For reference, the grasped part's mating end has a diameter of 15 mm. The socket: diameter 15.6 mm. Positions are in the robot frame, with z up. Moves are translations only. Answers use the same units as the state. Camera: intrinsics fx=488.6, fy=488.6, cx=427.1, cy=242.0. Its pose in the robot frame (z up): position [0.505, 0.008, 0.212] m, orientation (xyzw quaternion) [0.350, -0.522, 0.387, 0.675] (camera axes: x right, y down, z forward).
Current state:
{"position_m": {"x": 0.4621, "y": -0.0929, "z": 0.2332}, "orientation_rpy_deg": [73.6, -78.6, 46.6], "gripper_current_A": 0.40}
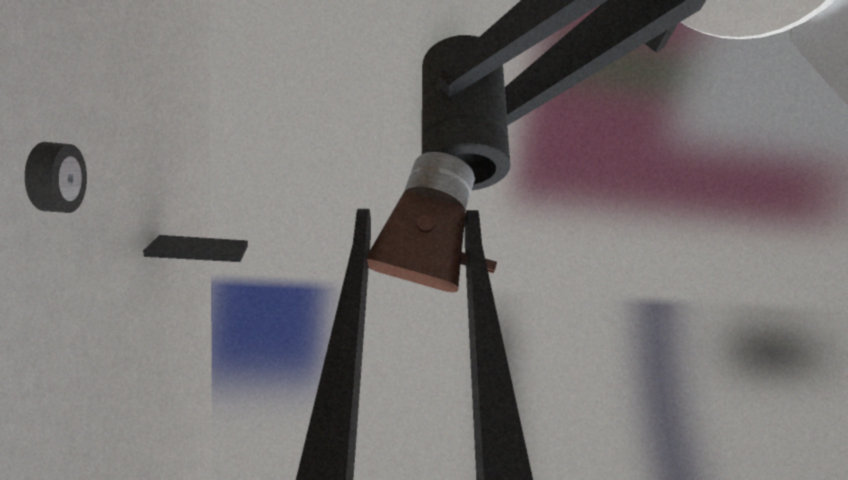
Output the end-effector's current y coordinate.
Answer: -0.0929 m
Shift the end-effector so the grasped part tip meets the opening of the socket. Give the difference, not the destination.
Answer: {"x": -0.0014, "y": -0.0059, "z": 0.0069}
